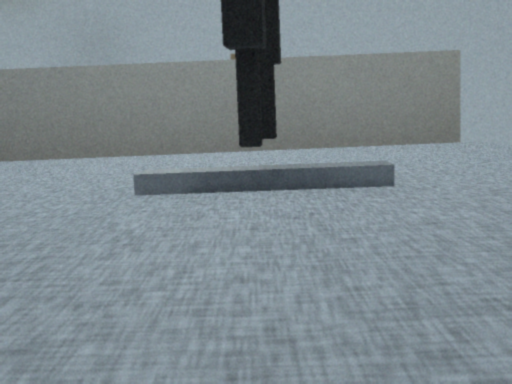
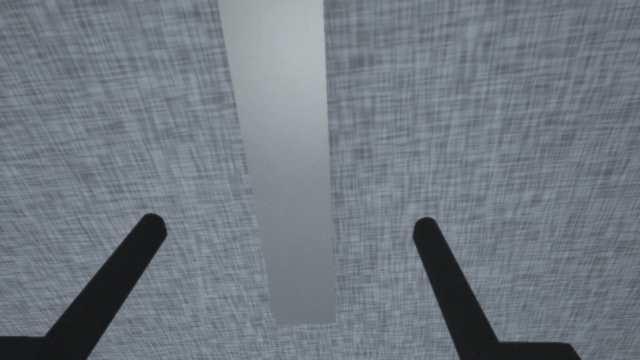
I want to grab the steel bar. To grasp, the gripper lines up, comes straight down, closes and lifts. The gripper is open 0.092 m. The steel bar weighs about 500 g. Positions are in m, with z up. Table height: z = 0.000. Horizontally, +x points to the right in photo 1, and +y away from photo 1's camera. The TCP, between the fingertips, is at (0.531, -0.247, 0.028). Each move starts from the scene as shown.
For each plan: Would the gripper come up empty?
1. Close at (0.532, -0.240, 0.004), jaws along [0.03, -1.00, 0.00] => No
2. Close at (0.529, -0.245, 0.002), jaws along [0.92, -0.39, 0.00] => Yes
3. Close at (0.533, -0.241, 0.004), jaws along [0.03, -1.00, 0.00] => No
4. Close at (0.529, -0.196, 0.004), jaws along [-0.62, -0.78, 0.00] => Yes
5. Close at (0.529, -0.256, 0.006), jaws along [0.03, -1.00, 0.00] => No
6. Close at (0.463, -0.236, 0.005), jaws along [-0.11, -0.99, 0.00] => Yes
